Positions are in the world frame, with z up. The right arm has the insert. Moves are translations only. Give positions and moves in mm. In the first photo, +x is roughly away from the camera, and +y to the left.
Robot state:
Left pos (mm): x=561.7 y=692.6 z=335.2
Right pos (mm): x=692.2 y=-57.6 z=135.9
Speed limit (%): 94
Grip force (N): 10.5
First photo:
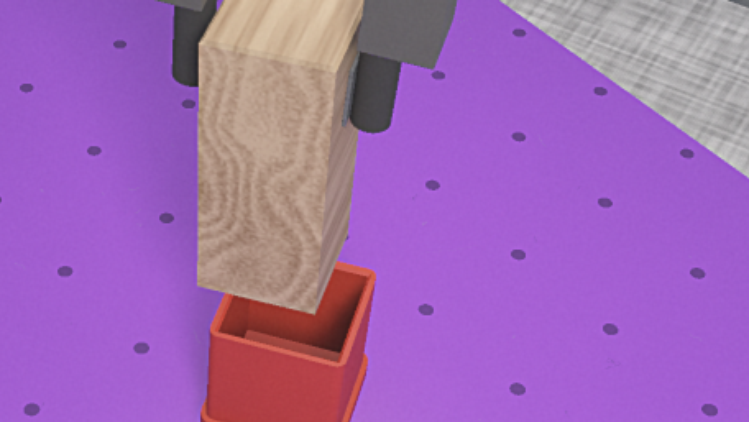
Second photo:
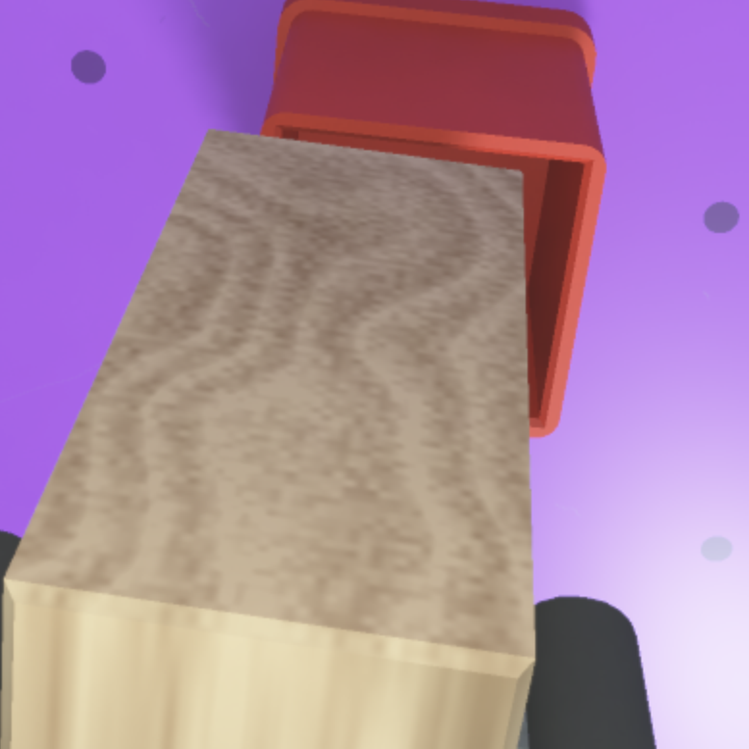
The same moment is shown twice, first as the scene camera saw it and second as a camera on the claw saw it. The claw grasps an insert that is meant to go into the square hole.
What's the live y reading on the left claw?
692.6
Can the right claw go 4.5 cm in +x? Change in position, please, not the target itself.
x=45.0 y=0.0 z=0.0
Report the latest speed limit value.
94%
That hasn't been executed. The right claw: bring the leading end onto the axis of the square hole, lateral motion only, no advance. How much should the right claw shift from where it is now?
x=-6.0 y=-8.8 z=0.0
